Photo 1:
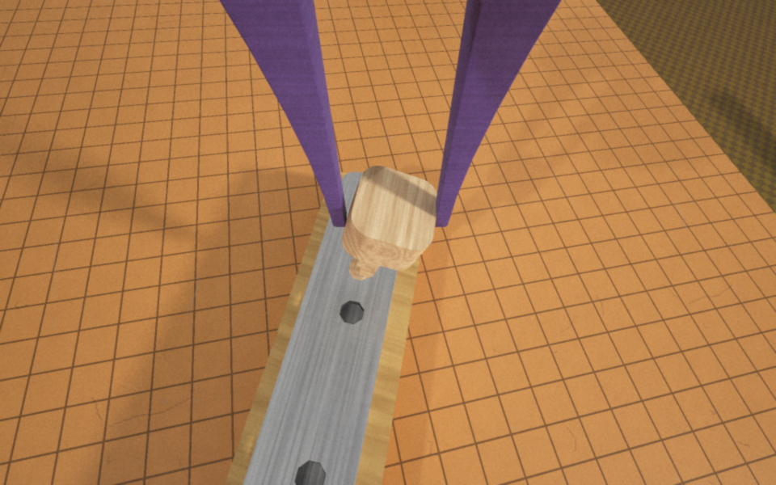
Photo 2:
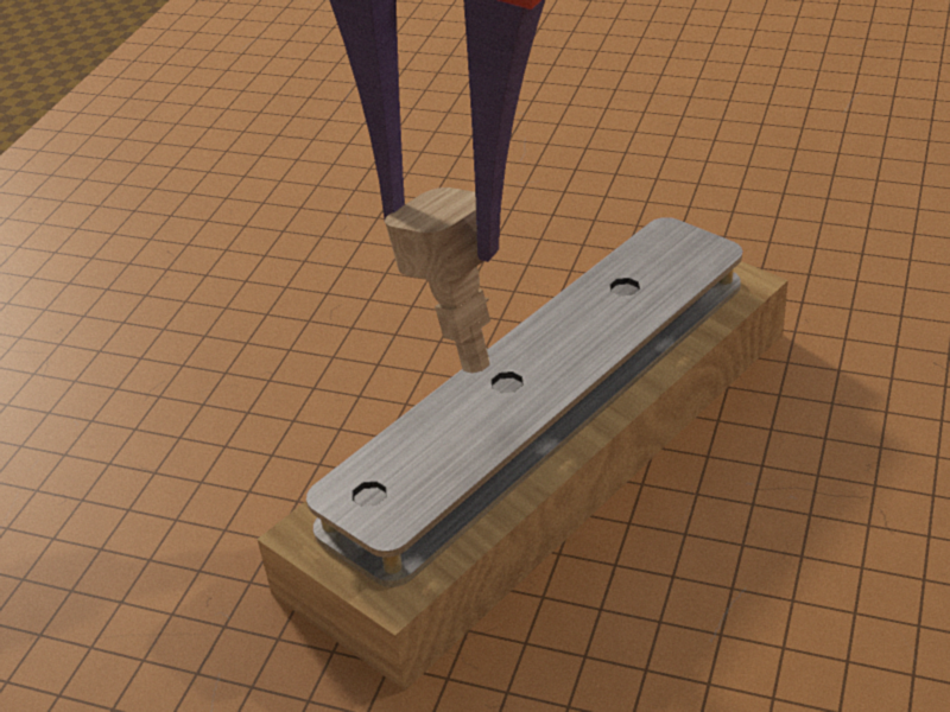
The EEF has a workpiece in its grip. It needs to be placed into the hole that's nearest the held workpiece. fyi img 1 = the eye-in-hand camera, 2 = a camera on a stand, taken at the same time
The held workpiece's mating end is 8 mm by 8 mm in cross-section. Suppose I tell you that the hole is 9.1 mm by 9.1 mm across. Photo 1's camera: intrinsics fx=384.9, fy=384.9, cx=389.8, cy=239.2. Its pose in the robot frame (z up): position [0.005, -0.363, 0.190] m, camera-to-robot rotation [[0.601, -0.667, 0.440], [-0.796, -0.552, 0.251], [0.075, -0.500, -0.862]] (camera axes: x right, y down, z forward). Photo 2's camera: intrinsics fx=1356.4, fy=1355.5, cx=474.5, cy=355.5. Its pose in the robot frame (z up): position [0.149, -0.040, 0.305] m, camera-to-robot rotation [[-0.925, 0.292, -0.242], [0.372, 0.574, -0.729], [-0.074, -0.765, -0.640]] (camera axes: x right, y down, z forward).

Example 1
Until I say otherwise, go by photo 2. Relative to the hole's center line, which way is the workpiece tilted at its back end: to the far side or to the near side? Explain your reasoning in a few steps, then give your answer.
Tip at [476, 365]
50 mm back along its center line: [436, 209]
If it were straight, that would be at [462, 221]
The difference has a component of 17.7 px to the far side
At about 2.1 px/mm, that's 17.7 / 2.1 = 8.4 mm
Its back end leans asin(8.4 / 50) = 10° that way, so its tip points to the near side
Final answer: Far side
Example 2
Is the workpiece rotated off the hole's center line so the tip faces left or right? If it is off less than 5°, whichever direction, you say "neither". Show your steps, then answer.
Tip at [476, 365]
50 mm back along its center line: [436, 209]
If it were straight, that would be at [462, 221]
The difference has a component of 25.6 px left
At about 3.75 px/mm, that's 25.6 / 3.75 = 6.8 mm
Its back end leans asin(6.8 / 50) = 8° that way, so its tip points right
Final answer: Right
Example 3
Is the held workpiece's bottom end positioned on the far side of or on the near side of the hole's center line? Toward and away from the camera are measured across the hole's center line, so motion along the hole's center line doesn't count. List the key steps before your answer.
Photo 2: tip at [476, 365], hole at [507, 382]
Photo 1: tip at [359, 270], hole at [351, 312]
Let g be the gap along the axis, d the offset away from photo 2's camera, and s the offset to the right in photo 2
s ≈ -8.6 mm
In photo 2 it looks 5.4 mm out along the axis: 0.75 g + 0.66 d + 0.01 s = 5.4
In photo 1 it looks 15.8 mm out along the axis: 0.33 g - 0.82 d - 0.46 s = 15.8
Solving: g = 14.8 mm, d = -8.5 mm
Final answer: Near side
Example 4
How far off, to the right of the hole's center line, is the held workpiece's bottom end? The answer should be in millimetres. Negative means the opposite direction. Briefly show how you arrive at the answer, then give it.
Tip at [476, 365], hole at [507, 382]
Gap along the axis ≈ 14.6 mm
Pushed straight in, it lands at [479, 403]
Its miss has a component of 28.9 px left
Scale that way ≈ 3.37 px/mm
Offset = 28.9 / 3.37 = 8.6 mm
Final answer: -8.6
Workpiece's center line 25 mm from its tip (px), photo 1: [374, 243]
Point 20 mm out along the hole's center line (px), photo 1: [351, 293]
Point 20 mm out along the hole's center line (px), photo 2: [503, 330]
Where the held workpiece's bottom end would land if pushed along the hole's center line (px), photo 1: [358, 285]
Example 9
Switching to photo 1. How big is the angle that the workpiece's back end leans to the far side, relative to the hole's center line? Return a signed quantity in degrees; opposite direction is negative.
-4
